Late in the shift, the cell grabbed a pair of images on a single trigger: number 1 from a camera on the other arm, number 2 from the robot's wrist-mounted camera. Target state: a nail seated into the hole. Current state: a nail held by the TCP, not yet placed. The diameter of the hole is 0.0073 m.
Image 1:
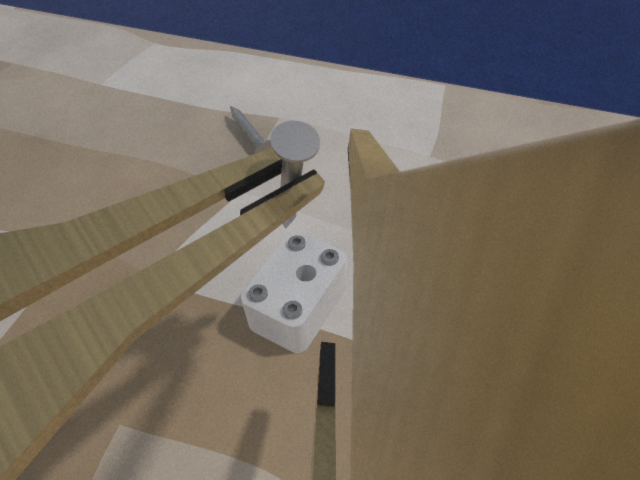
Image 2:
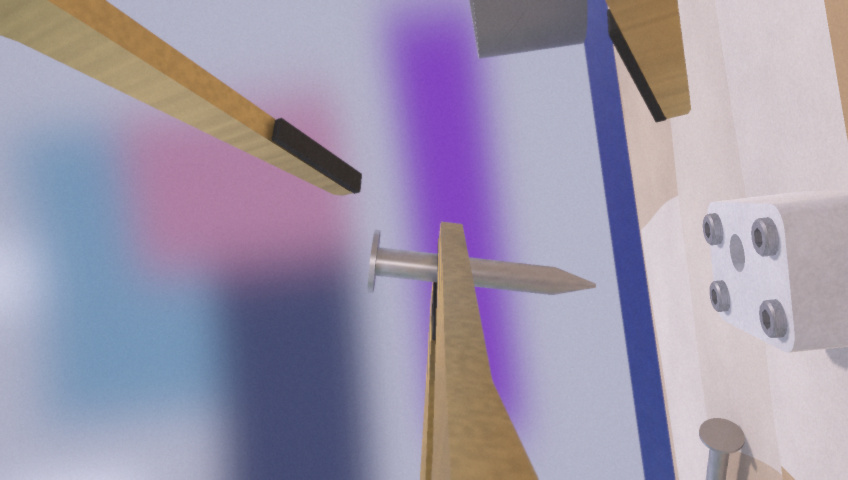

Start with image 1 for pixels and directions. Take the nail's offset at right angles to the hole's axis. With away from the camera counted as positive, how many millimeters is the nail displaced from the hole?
-2 mm
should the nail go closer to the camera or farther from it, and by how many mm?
farther from the camera, 2 mm
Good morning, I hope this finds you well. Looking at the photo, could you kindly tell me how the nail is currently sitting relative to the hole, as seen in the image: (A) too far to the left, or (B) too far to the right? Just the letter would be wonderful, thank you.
A
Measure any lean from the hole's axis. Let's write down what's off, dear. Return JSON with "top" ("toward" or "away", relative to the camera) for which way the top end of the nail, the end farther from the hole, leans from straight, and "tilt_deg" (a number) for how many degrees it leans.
{"top": "toward", "tilt_deg": 13}
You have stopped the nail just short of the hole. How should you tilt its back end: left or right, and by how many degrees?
Left, 7°
